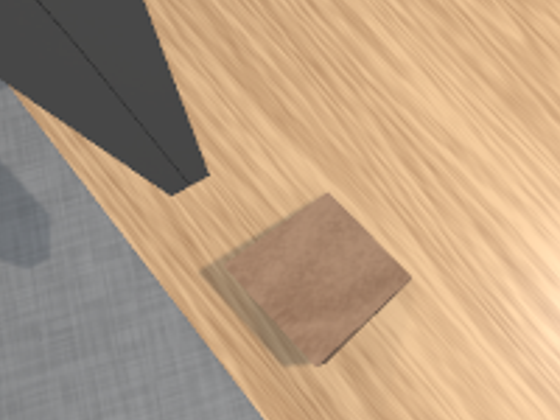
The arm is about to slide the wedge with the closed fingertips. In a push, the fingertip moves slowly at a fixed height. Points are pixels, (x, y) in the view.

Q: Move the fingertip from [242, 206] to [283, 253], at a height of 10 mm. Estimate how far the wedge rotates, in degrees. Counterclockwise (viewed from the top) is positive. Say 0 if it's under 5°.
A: 0
